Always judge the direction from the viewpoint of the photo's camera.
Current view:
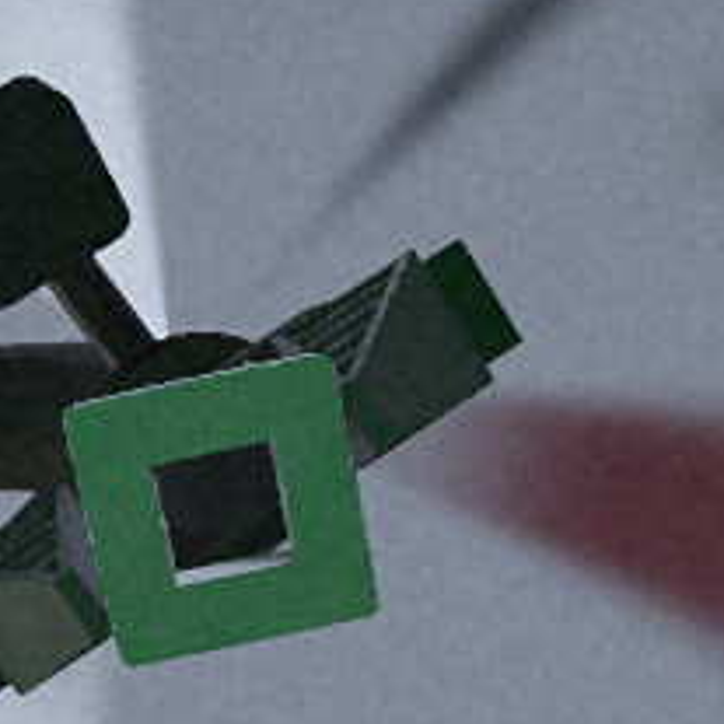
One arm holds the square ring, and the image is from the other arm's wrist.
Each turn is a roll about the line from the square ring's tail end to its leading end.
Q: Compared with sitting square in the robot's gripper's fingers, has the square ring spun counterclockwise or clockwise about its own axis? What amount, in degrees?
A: Clockwise, 22°

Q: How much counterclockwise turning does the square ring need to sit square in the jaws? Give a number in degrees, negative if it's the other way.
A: +22
